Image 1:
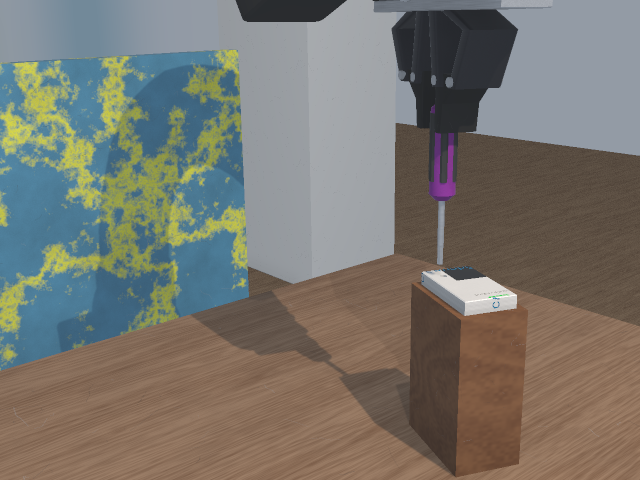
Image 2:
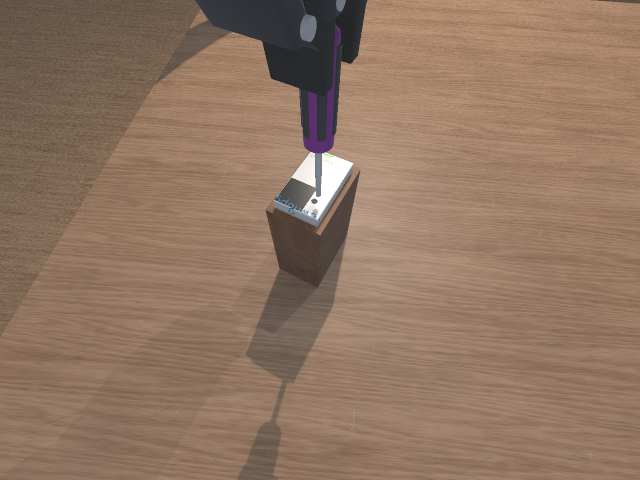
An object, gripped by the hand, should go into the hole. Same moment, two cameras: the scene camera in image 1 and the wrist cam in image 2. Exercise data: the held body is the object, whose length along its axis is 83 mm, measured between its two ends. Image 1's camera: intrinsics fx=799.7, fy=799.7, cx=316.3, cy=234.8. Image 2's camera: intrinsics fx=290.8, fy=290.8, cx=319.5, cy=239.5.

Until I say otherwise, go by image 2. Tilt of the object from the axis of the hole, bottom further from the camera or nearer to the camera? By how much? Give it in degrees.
further, 0.5 degrees

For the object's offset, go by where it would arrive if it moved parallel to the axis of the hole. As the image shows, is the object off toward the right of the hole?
Yes

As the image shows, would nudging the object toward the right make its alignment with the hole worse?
Yes

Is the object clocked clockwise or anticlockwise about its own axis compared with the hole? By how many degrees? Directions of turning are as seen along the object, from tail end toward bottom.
Unclear from this view: somewhere between 34.0 degrees clockwise and 10.0 degrees anticlockwise. I'd look again from closer, or from another side.

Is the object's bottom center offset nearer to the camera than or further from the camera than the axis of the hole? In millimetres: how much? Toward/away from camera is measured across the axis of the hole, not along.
nearer, 0.9 mm

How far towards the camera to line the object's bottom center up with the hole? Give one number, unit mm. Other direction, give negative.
-0.9
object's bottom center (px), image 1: [439, 263]
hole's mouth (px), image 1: [443, 275]
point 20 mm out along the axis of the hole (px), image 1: [444, 239]
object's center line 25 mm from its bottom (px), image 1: [441, 216]
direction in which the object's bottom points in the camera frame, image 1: [0.01, 0.97, 0.26]
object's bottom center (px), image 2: [318, 195]
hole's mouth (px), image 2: [314, 201]
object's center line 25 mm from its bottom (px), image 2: [318, 162]
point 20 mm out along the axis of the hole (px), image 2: [314, 177]
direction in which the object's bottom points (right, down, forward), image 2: [-0.01, 0.48, 0.88]
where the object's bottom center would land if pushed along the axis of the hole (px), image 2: [318, 202]
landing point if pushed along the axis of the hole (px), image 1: [439, 276]

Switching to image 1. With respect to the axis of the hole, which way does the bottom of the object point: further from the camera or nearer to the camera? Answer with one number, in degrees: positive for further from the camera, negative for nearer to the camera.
-1.1
